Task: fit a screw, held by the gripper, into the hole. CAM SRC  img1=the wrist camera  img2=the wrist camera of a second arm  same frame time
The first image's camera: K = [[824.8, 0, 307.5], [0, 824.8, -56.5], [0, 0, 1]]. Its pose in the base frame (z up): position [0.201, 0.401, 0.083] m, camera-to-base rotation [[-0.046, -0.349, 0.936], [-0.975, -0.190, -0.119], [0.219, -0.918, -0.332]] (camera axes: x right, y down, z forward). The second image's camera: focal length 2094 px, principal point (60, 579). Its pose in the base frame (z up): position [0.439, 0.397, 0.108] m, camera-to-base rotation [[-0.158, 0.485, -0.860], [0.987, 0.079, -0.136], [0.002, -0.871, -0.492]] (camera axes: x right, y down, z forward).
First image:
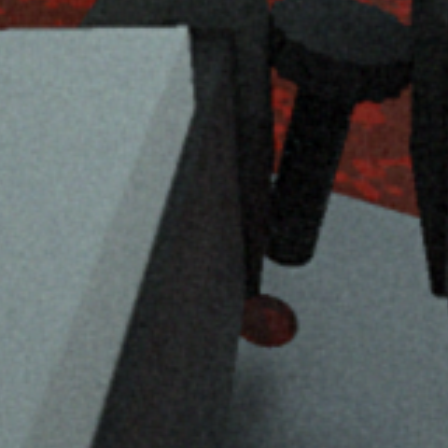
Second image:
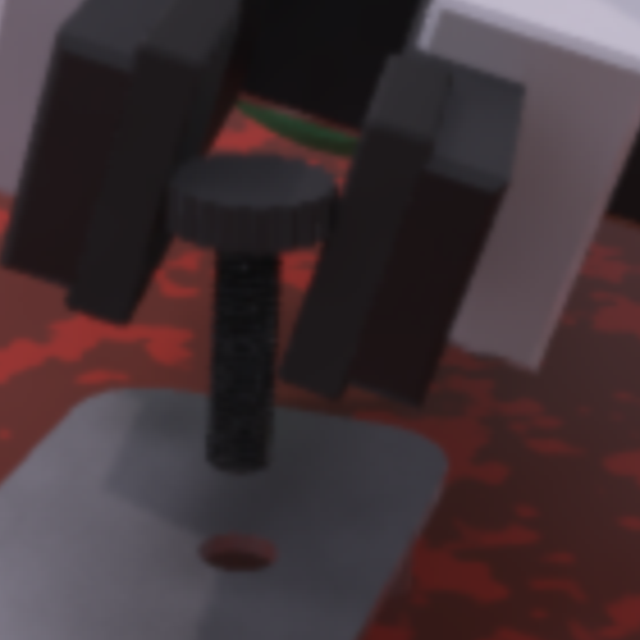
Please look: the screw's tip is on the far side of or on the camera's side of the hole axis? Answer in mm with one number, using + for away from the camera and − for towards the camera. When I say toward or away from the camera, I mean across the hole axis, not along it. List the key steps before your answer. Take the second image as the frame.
The second image: bottom at (238, 460), hole at (237, 552)
The first image: bottom at (286, 248), hole at (264, 319)
Let g be the gap along the axis, d the offset away from the second image's camera, and s the offset to the right in the second image
s ≈ -0.4 mm
In the second image it looks 8.2 mm out along the axis: 0.88 g + 0.48 d = 8.2
In the first image it looks 7.0 mm out along the axis: 0.72 g - 0.67 d - 0.18 s = 7.0
Solving: g = 9.4 mm, d = -0.2 mm
Answer: -0.2

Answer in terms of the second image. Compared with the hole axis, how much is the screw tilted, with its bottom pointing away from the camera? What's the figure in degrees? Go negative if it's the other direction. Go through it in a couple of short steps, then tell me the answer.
Bottom at (238, 460)
20 mm back along its center line: (249, 248)
If it were straight, that would be at (249, 248)
The difference has a component of 0.0 px towards the camera
At about 4.16 px/mm, that's 0.0 / 4.16 = 0.0 mm
Its top leans asin(0.0 / 20) = 0° that way
Answer: 0

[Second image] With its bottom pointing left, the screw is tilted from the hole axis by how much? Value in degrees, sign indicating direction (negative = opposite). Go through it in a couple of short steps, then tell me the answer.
Bottom at (238, 460)
20 mm back along its center line: (249, 248)
If it were straight, that would be at (249, 248)
The difference has a component of 0.0 px right
At about 11.85 px/mm, that's 0.0 / 11.85 = 0.0 mm
Its top leans asin(0.0 / 20) = 0° that way
Answer: 0

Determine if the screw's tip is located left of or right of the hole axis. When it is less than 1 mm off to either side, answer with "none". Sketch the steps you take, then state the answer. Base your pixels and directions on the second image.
Bottom at (238, 460), hole at (237, 552)
Gap along the axis ≈ 9.4 mm
Pushed straight in, it lands at (234, 553)
Its miss has a component of 3.9 px left
Scale that way ≈ 10.95 px/mm
Offset = 3.9 / 10.95 = 0.4 mm
Answer: none
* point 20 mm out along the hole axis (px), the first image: (305, 164)
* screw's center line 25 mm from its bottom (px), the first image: (342, 36)
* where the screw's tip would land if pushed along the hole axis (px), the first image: (267, 318)
